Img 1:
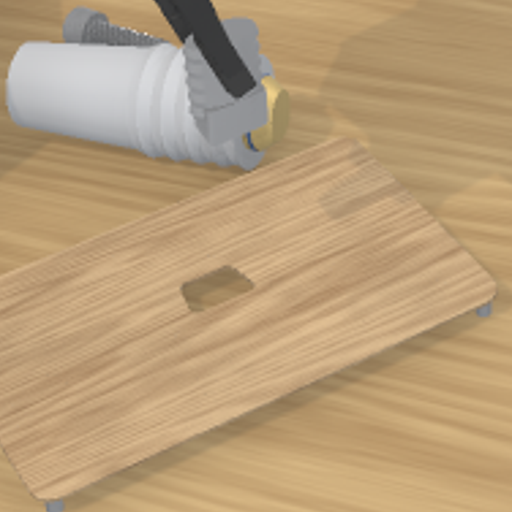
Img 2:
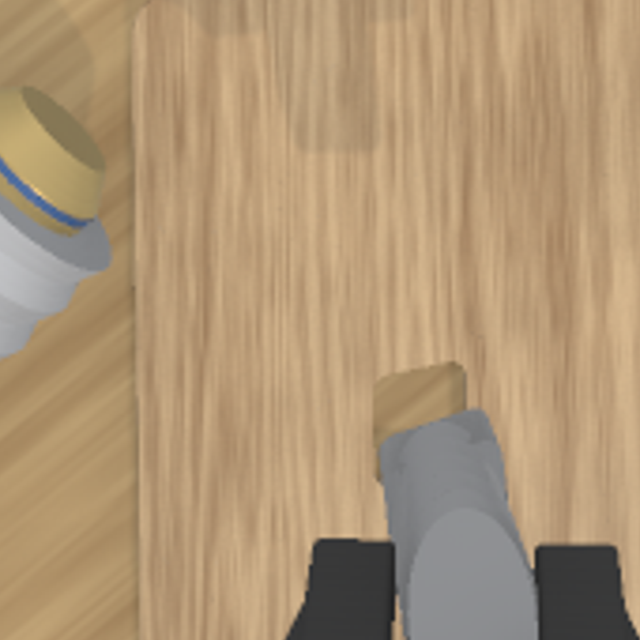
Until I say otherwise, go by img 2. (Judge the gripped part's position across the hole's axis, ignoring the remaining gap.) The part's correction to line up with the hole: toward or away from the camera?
Away

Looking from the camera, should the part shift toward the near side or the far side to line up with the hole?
Far side

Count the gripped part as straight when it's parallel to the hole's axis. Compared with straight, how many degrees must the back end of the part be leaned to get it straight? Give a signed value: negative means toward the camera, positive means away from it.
+3°

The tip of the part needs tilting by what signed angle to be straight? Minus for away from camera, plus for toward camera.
+3°

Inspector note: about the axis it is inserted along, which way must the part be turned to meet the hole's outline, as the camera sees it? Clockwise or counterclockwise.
clockwise

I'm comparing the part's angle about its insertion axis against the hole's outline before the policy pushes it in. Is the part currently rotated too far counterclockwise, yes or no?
Yes.

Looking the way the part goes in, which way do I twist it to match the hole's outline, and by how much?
Clockwise, 6°
